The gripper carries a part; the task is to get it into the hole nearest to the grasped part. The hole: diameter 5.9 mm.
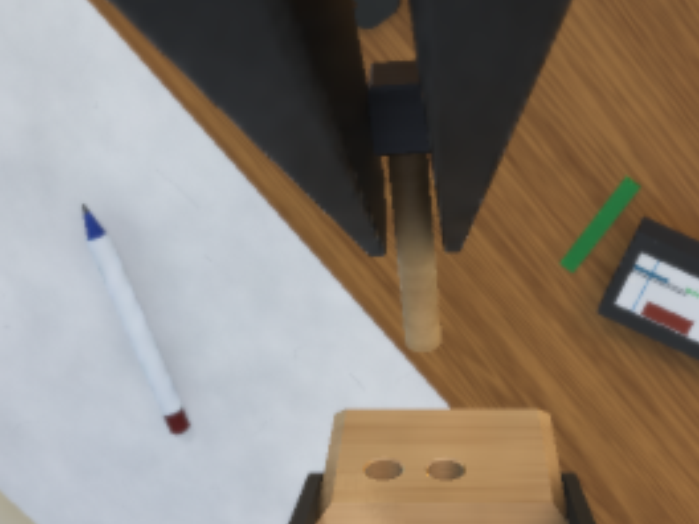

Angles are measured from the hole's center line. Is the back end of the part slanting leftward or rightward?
It slants leftward.

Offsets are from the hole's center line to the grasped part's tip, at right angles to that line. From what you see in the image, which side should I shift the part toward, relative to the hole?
The right

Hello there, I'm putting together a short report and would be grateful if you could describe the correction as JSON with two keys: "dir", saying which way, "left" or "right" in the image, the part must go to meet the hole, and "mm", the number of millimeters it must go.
{"dir": "right", "mm": 3}

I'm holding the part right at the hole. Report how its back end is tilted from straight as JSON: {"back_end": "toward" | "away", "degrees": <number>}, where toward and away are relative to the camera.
{"back_end": "toward", "degrees": 11.6}

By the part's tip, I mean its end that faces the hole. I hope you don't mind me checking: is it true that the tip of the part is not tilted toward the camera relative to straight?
Yes
